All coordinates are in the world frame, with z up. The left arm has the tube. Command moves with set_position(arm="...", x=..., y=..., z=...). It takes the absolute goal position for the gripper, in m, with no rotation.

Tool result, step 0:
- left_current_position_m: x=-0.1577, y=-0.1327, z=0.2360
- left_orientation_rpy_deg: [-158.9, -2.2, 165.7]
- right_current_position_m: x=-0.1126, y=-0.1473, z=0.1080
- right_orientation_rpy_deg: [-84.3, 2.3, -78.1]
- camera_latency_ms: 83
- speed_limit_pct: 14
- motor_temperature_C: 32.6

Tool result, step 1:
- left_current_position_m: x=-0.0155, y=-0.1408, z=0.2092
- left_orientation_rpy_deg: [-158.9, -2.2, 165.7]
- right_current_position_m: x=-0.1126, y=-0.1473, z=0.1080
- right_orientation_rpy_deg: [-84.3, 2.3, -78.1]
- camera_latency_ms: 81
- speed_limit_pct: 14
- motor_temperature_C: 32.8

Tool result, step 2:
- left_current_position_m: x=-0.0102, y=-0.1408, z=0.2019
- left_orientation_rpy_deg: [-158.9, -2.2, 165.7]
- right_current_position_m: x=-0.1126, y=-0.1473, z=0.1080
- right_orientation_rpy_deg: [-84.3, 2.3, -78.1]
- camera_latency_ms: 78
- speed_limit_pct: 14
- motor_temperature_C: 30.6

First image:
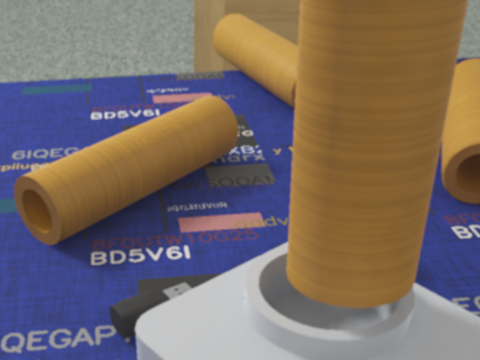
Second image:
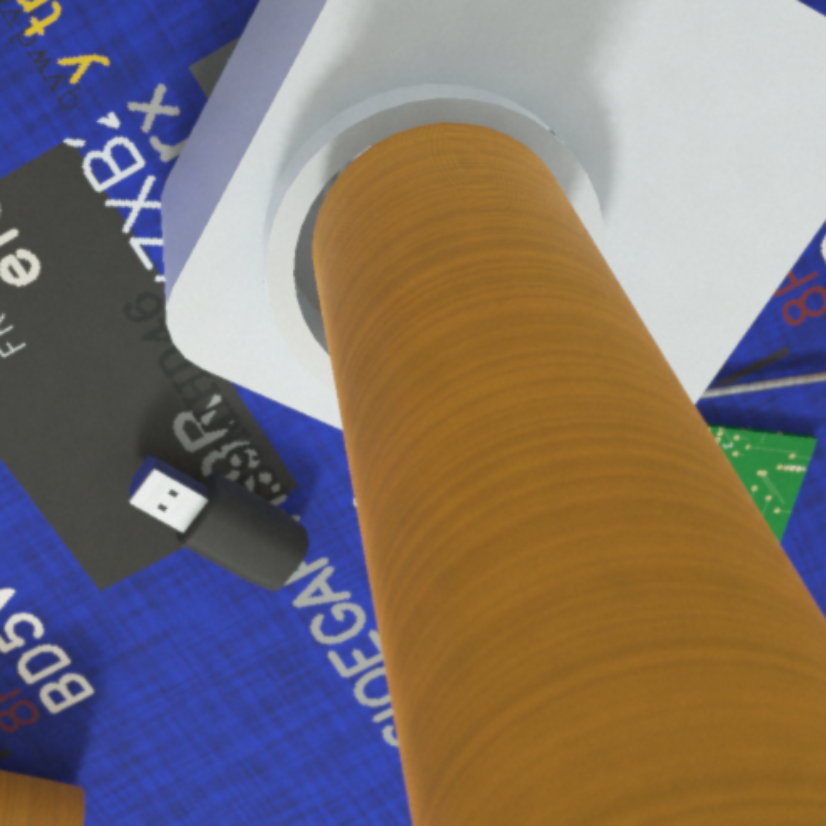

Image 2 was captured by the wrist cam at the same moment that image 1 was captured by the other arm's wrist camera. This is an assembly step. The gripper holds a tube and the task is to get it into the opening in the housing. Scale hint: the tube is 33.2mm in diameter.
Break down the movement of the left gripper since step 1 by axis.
x=0.0053, y=0.0000, z=-0.0073
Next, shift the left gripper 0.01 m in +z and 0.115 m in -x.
set_position(arm="left", x=-0.1252, y=-0.1408, z=0.2119)
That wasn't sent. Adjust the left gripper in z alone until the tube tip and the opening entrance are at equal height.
set_position(arm="left", x=-0.0102, y=-0.1408, z=0.1967)
